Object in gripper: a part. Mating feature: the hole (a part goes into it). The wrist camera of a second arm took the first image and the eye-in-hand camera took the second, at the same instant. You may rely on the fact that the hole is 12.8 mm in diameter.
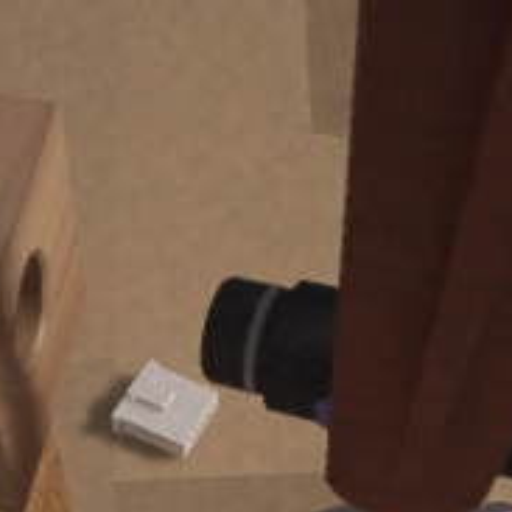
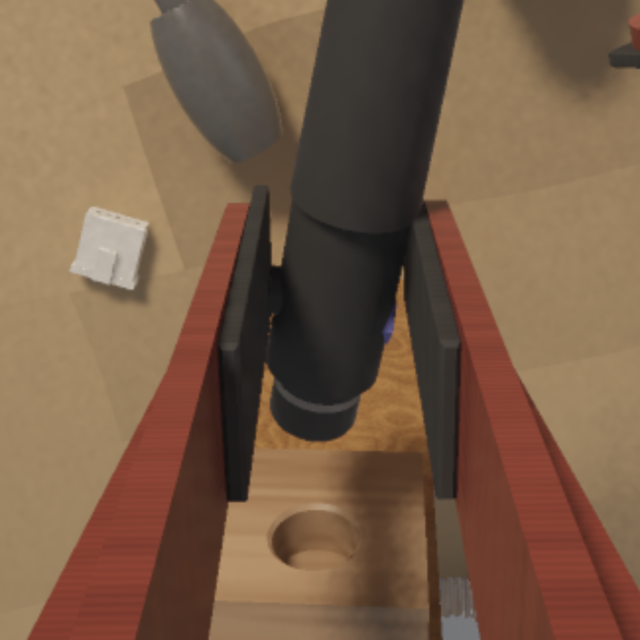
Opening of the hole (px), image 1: (33, 310)
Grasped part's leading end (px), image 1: (219, 329)
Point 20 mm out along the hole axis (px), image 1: (198, 335)
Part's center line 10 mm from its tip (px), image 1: (301, 349)
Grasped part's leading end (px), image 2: (312, 411)
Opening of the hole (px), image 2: (314, 535)
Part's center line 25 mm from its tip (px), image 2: (342, 260)
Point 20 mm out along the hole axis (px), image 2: (311, 418)
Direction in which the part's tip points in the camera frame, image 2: [-0.16, 0.90, 0.41]
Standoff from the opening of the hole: 22.5 mm
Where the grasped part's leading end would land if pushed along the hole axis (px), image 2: (315, 545)
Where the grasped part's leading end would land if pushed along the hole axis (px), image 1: (29, 300)

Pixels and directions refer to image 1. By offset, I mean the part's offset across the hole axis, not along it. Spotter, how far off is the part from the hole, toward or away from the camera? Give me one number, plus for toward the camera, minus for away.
+1.8 mm

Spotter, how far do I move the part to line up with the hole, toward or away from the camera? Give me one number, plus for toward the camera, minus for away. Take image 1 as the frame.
-1.8 mm

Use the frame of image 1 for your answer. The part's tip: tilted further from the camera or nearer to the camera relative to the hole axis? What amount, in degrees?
Further, 12°

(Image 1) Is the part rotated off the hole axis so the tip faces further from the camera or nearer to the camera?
Further

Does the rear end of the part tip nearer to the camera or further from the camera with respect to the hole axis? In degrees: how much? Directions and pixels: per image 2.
Nearer, 8°

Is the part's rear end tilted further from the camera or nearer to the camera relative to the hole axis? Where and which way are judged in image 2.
Nearer
